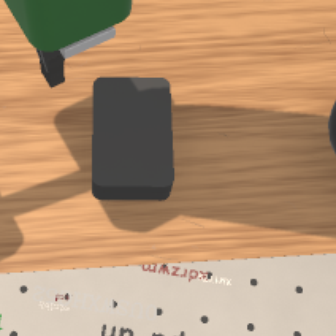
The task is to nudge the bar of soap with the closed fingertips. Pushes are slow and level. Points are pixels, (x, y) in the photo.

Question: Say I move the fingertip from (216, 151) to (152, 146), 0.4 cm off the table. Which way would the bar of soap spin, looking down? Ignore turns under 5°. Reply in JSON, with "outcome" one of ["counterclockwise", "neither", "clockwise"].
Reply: {"outcome": "neither"}

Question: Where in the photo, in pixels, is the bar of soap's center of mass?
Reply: (131, 137)

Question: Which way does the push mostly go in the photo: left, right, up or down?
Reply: left
